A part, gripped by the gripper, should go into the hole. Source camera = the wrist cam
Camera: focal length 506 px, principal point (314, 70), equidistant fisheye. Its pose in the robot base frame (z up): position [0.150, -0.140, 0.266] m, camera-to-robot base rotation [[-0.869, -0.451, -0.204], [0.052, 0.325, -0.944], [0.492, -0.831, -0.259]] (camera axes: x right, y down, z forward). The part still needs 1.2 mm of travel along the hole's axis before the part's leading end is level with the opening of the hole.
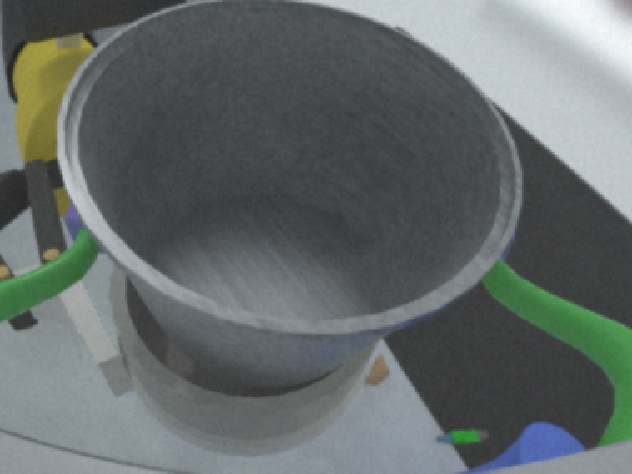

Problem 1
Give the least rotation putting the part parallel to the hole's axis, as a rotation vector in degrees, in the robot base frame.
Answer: [1, 2, -1]
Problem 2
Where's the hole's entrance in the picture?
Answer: (249, 281)
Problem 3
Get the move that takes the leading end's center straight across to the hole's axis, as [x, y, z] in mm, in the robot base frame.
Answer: [2.7, 0.0, -1.1]
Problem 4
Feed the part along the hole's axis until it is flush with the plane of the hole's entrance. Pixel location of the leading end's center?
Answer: (263, 283)
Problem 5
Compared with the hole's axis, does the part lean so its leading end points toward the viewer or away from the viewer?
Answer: Away
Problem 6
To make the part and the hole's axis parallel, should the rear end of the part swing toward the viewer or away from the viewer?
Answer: Away
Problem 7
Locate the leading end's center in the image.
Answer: (264, 280)
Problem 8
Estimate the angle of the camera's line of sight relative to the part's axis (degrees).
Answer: 30.9°
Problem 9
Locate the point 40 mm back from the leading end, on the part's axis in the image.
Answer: (293, 142)
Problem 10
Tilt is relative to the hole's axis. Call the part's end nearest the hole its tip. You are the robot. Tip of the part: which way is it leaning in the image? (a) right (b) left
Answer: b
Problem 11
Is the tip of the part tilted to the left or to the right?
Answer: The tip is tilted to the left.
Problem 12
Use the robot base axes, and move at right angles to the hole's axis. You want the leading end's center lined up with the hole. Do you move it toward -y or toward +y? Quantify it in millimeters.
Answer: 0 mm
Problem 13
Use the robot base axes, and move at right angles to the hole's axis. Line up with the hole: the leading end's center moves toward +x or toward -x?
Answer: +x
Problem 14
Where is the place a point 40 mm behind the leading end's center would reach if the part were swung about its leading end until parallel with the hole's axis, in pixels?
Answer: (284, 136)
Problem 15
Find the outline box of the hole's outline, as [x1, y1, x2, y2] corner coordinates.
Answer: [125, 191, 371, 396]
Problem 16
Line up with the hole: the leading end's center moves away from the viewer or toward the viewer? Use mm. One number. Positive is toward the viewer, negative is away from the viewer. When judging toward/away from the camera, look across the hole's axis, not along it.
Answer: 0
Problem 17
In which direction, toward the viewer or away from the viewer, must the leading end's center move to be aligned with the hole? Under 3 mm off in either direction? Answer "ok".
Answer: ok
